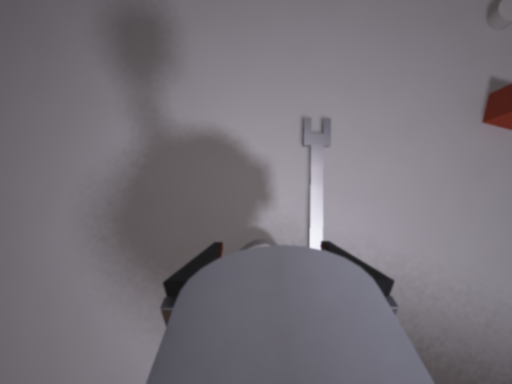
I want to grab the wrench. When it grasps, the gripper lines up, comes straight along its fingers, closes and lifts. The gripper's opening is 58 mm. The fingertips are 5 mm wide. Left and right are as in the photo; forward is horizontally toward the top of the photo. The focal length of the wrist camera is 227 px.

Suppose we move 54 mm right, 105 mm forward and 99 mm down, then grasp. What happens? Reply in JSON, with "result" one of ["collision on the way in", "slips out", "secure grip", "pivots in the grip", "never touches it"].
{"result": "never touches it"}

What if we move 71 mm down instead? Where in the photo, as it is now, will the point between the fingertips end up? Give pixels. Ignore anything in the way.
(267, 230)

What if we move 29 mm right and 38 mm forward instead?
(318, 180)

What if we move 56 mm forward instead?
(271, 151)

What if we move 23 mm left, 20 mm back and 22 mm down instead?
(237, 268)
